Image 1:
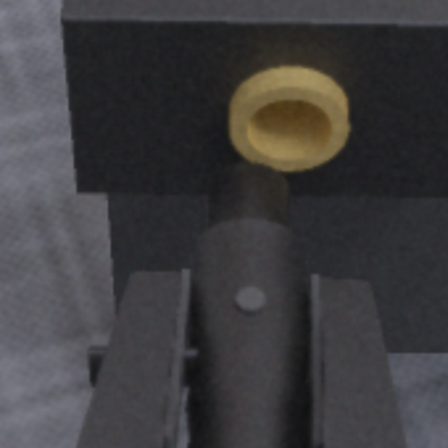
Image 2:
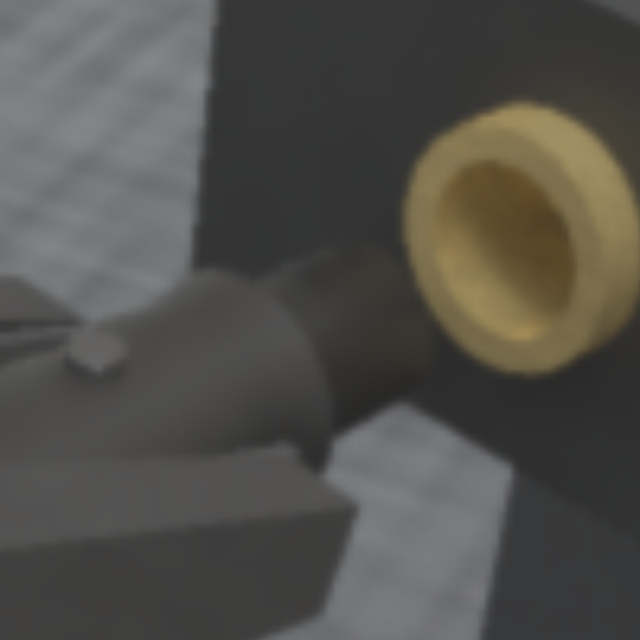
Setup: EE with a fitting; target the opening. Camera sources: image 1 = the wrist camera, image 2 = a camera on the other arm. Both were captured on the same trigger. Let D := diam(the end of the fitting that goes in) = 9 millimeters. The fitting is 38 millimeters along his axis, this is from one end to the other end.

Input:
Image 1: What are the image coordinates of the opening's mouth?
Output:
(289, 130)
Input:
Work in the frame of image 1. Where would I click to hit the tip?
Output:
(248, 187)
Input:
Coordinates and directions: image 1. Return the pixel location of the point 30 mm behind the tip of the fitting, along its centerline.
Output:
(249, 424)
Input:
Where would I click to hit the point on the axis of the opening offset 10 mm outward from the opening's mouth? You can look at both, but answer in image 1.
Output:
(292, 197)
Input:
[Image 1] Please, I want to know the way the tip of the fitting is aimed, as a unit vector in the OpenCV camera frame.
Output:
[-0.01, -0.75, 0.67]
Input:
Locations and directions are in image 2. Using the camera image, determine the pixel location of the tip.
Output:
(371, 321)
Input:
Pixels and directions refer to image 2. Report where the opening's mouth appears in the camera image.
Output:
(502, 251)
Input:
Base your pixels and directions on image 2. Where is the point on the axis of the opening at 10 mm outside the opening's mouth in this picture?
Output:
(373, 314)
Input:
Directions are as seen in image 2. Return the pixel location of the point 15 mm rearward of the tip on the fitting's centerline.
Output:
(166, 429)
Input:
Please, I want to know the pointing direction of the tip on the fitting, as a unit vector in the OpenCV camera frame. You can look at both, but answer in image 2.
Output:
[0.70, -0.46, 0.54]
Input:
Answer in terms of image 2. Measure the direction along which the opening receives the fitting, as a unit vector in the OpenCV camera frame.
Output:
[0.70, -0.44, 0.57]
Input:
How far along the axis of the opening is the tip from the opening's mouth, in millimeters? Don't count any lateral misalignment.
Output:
4 mm
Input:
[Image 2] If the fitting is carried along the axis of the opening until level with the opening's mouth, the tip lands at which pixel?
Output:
(425, 295)
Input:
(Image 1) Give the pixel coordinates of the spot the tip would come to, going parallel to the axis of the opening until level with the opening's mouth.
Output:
(248, 159)
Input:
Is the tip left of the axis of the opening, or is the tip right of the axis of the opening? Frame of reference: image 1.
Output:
Left
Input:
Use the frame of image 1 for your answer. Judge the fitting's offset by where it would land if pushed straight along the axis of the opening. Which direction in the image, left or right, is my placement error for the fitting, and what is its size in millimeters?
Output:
Left, 5 mm
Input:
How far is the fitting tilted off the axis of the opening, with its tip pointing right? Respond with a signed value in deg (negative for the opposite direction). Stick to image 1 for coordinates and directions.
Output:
0
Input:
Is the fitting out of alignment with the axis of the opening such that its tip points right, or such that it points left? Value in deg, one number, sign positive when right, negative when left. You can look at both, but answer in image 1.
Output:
0
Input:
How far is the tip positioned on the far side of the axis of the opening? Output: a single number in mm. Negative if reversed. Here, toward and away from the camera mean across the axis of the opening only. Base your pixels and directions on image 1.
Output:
4
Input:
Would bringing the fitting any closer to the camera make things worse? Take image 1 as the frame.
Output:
No
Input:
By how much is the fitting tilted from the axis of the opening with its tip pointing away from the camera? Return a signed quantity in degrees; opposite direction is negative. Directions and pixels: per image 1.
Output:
-2
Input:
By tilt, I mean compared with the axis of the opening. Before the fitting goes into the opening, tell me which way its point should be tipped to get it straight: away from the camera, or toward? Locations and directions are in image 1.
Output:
Away
